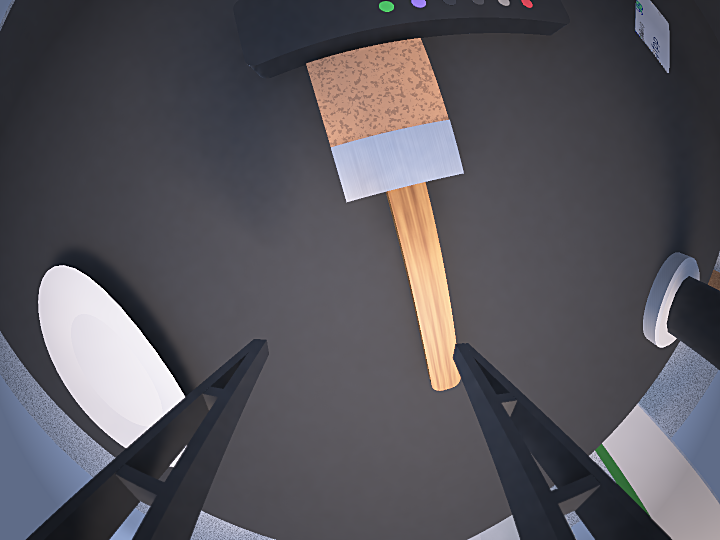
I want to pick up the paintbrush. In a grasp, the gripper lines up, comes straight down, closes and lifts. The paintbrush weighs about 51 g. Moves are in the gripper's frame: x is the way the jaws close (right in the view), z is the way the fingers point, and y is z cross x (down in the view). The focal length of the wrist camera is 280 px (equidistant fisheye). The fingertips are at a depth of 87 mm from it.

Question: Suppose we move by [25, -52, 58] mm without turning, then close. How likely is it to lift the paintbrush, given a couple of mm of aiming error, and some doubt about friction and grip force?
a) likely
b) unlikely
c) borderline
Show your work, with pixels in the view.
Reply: Open fingertips: [351, 184] and [477, 190]
Their height above the table: 6 mm
Way in: a finger hits the paintbrush at [351, 177].
Answer: b
